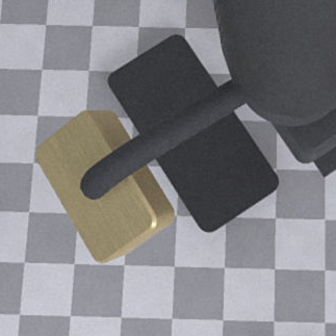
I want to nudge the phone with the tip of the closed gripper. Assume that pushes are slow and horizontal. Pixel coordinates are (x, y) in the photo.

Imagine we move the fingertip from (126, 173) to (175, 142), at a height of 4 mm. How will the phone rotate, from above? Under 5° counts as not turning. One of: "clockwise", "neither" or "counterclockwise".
neither
